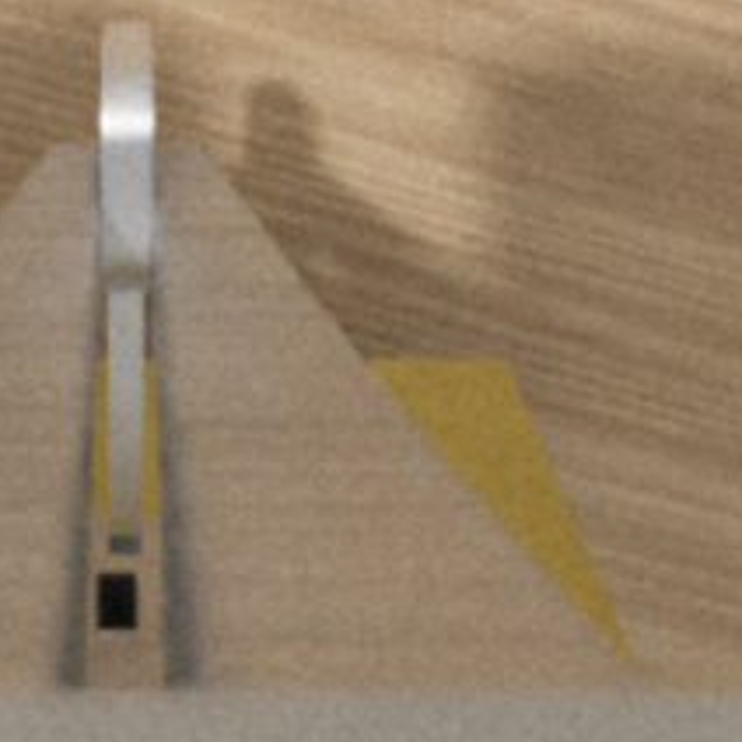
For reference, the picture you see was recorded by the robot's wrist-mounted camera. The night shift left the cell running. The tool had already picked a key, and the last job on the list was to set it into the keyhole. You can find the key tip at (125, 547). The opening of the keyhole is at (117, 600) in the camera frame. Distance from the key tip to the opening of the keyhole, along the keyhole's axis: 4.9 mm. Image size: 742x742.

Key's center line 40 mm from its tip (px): (126, 50)
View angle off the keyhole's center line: 57.9°
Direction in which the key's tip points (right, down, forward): [0.00, 0.97, 0.23]
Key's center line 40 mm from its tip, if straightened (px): (126, 53)
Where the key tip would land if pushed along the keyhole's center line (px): (125, 603)
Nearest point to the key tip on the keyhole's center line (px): (117, 544)

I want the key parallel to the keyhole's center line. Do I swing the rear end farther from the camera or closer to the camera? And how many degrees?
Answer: Closer, 1.1°
